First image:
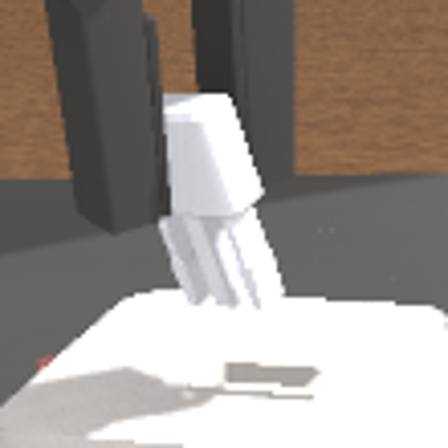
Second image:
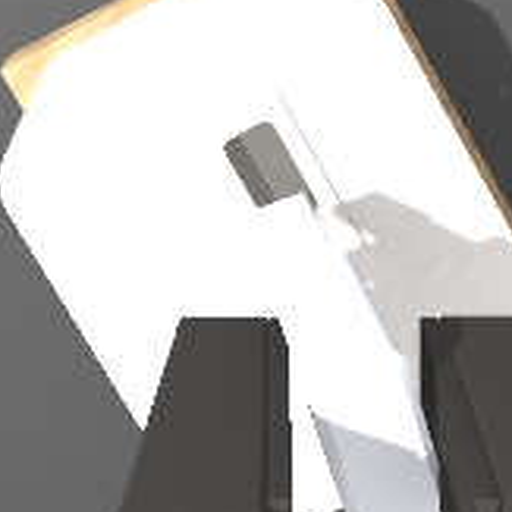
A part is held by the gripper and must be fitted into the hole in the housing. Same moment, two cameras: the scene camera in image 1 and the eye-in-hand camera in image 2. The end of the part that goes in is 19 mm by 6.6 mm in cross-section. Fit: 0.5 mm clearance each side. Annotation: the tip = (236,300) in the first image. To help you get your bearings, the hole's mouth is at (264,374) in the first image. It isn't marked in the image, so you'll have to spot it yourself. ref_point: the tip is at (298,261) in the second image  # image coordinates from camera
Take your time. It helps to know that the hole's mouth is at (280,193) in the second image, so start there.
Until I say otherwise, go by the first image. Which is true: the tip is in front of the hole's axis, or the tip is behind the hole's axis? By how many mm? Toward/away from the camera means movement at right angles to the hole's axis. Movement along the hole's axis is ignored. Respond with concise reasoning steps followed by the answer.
The first image: tip at (236,300), hole at (264,374)
The second image: tip at (298,261), hole at (280,193)
Let g be the gap along the axis, d the offset away from the first image's camera, and s the offset to the right in the first image
s ≈ -2.5 mm
In the first image it looks 13.6 mm out along the axis: 0.9 g + 0.43 d = 13.6
In the second image it looks 0.9 mm across the axis (right is positive): -0.63 d - 0.78 s = 0.9
Solving: g = 14.3 mm, d = 1.7 mm
So: 1.7 mm behind
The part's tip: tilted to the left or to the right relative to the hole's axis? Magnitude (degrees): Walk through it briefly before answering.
Tip at (236,300)
30 mm back along its center line: (180,146)
If it were straight, that would be at (206,138)
The difference has a component of 26.8 px to the left
At about 5.99 px/mm, that's 26.8 / 5.99 = 4.5 mm
Its rear end leans asin(4.5 / 30) = 9° that way, so its tip points to the right
So: 9 deg right
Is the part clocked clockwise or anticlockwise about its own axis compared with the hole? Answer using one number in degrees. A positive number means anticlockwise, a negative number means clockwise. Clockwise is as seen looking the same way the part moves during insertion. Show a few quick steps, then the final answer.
Across its tip, its midline runs from (225,309) to (247,290)
Matched to the hole, that would run from (228,309) to (244,290)
So it's rolled about 12° clockwise
So: -12
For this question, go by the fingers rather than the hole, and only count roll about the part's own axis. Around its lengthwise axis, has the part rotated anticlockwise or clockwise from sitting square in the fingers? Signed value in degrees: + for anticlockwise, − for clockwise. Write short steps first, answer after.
Across its tip, its midline runs from (225,309) to (247,290)
Square in the fingers, that would run from (221,309) to (251,291)
So it's rolled about 17° anticlockwise
So: +17
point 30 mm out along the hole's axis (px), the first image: (236,217)
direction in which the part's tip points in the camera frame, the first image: [0.25, 0.83, 0.50]
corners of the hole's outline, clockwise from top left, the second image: (219,144), (269,116), (340,241), (291,268)
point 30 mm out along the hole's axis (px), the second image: (298,304)
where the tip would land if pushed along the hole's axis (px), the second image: (290,212)
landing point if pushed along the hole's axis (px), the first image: (249,372)
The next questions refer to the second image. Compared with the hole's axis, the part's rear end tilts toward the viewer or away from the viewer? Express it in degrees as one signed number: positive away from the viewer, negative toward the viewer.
+5
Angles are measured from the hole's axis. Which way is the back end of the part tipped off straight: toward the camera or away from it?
The back end is tipped away from the camera.
